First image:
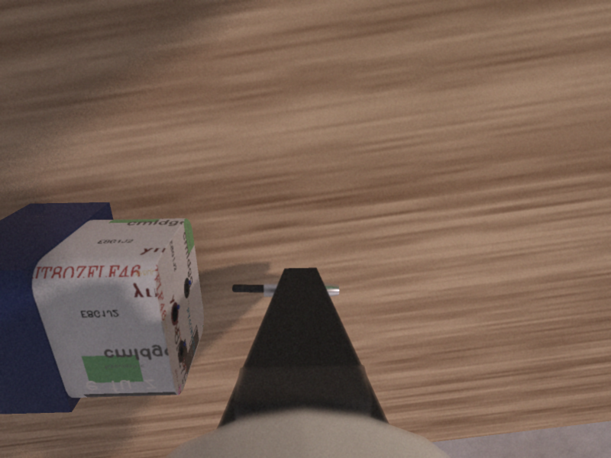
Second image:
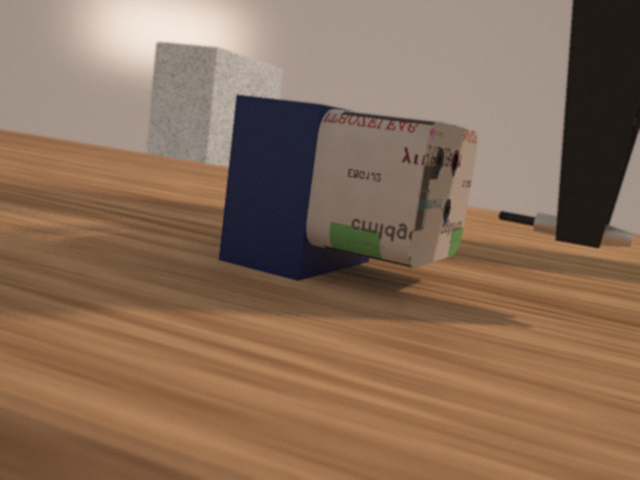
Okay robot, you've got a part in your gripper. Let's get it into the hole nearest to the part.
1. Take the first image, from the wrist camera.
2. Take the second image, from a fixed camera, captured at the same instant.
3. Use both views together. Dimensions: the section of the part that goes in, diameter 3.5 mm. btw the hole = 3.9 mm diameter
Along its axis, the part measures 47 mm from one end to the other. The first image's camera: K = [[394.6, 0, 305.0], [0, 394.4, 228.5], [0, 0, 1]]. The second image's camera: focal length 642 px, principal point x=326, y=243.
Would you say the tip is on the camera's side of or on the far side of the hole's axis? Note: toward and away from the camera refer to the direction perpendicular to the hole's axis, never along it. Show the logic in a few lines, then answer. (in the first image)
The first image: tip at x=232, y=288, hole at x=186, y=287
The second image: tip at x=499, y=215, hole at x=447, y=210
Let g be the gap along the axis, d the offset away from the first image's camera, and s the offset downward in the first image
s ≈ 0.6 mm
In the first image it looks 19.4 mm out along the axis: 0.96 g + 0.27 d = 19.4
In the second image it looks -1.7 mm across the axis (down is positive): 0.89 d - 0.45 s = -1.7
Solving: g = 20.7 mm, d = -1.6 mm
Answer: camera's side
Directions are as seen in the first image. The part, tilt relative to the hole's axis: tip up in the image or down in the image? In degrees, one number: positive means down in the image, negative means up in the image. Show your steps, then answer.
Tip at x=232, y=288
30 mm back along its center line: x=300, y=289
If it were straight, that would be at x=300, y=286
The difference has a component of 2.6 px down in the image
At about 2.27 px/mm, that's 2.6 / 2.27 = 1.1 mm
Its tail end leans asin(1.1 / 30) = 2° that way, so its tip points up in the image
Answer: -2
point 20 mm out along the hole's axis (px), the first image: x=231, y=287
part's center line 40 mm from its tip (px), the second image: x=610, y=236
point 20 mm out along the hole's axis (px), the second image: x=496, y=219
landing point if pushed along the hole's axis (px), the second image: x=448, y=205
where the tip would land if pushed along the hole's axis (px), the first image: x=185, y=289
